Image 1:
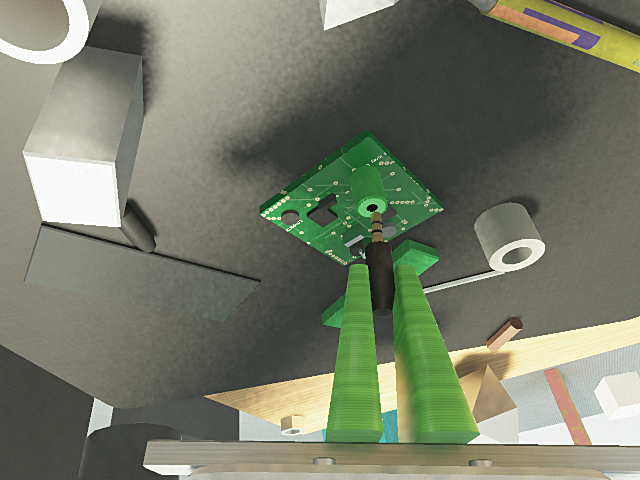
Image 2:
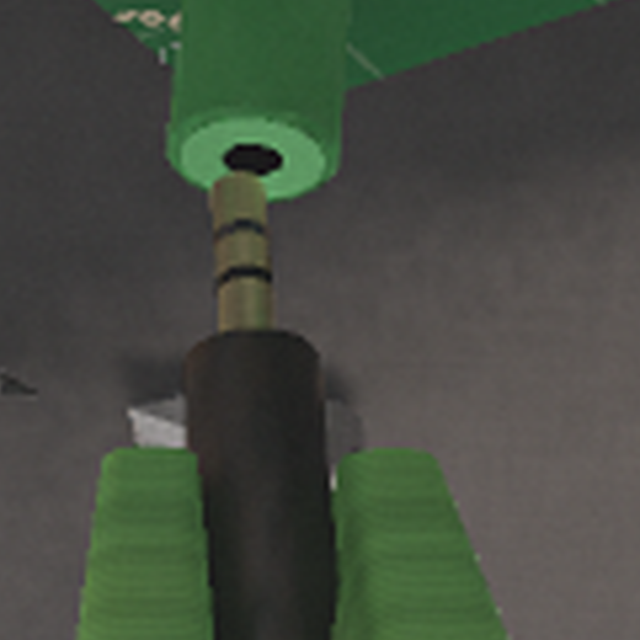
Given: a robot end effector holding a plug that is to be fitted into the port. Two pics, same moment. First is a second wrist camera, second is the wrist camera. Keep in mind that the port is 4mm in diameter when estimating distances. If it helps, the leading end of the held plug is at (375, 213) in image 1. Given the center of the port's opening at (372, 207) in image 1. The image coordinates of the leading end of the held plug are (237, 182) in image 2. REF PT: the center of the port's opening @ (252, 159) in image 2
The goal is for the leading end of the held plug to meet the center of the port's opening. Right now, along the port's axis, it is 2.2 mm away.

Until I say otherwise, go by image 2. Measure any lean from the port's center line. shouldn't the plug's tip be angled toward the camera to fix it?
yes
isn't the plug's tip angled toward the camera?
no
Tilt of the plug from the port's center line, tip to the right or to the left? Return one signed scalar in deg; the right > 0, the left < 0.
-7
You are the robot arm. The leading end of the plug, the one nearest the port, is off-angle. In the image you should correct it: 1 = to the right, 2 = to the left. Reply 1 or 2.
1
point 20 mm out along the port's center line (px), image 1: (383, 255)
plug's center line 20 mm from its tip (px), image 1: (379, 264)
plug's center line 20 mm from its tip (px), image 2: (256, 449)
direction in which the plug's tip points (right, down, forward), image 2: [0.01, -0.83, 0.55]
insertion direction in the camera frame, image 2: [0.13, -0.87, 0.48]
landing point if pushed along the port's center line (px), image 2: (239, 154)
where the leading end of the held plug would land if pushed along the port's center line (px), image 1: (374, 208)
